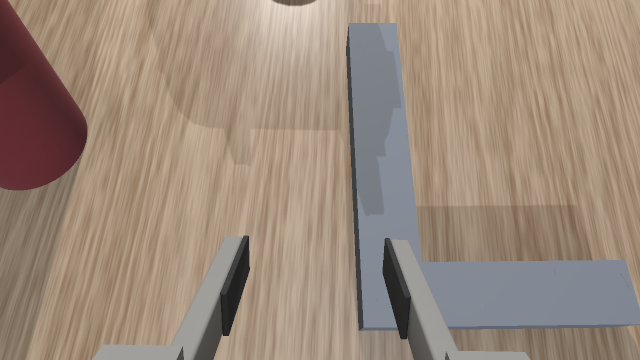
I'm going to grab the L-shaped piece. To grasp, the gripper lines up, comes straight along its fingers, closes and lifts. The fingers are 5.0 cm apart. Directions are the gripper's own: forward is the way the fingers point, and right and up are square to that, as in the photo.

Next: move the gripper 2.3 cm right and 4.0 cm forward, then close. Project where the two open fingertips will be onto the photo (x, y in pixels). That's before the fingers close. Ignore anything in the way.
(313, 215) and (421, 217)

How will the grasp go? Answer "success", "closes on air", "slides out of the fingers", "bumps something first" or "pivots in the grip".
success

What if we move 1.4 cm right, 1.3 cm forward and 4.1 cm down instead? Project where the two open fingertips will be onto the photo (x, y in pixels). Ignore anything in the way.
(289, 324) and (405, 326)

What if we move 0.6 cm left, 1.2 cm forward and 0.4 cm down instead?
(240, 246) and (364, 248)
